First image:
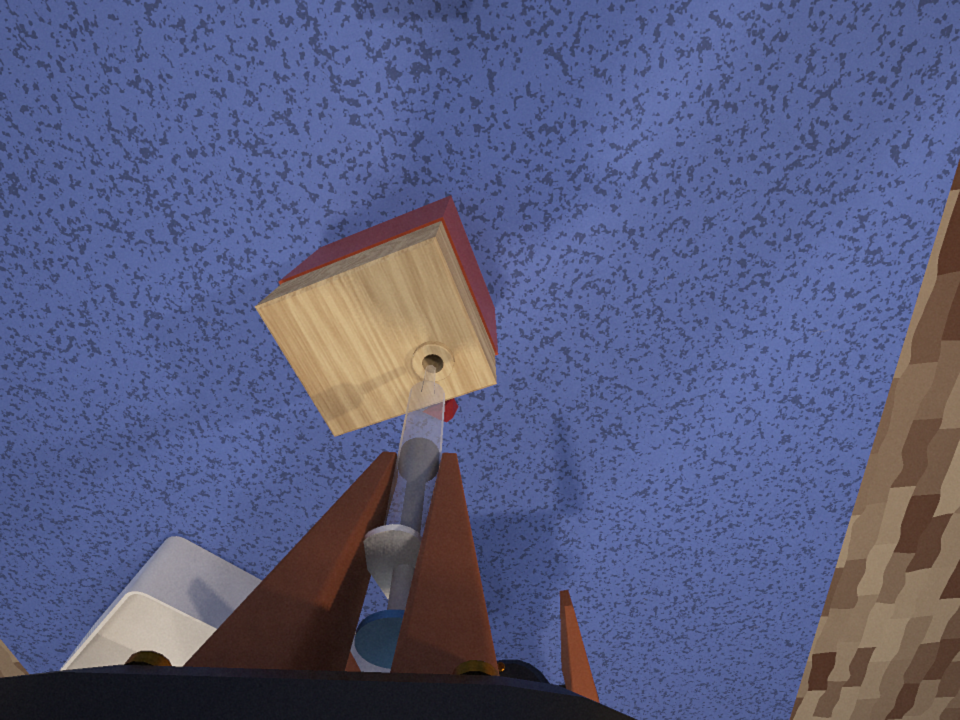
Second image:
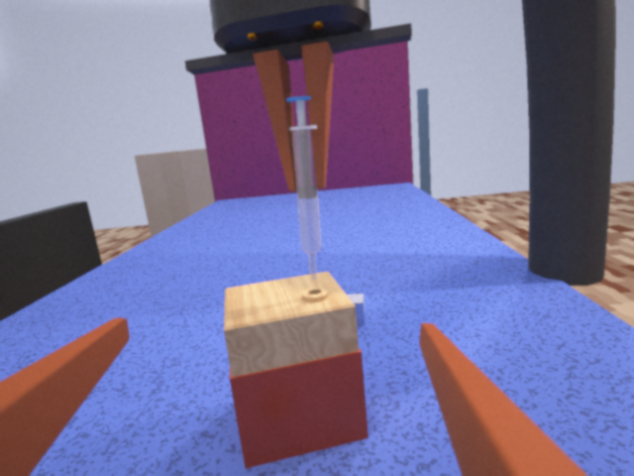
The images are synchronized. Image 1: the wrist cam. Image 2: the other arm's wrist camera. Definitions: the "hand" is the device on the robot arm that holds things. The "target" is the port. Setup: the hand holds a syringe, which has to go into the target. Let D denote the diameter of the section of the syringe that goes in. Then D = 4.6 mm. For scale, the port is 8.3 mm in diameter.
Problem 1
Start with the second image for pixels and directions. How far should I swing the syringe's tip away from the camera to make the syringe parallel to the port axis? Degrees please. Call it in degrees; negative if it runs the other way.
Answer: 0
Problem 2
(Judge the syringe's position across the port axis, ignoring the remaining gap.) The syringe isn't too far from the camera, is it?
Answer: Yes, it is.
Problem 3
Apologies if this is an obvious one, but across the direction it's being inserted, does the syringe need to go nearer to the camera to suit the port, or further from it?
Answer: nearer
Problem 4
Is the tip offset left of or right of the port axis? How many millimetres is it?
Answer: 0.3 mm right
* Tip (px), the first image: [430, 369]
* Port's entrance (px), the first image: [432, 363]
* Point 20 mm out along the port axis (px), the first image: [427, 390]
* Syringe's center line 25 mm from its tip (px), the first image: [426, 405]
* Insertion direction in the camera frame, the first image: [0.01, -0.44, 0.90]
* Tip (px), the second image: [313, 278]
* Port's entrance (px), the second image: [314, 291]
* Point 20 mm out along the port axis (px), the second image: [311, 260]
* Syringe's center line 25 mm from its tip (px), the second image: [310, 238]
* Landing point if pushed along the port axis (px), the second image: [315, 290]
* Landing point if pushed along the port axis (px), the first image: [432, 359]
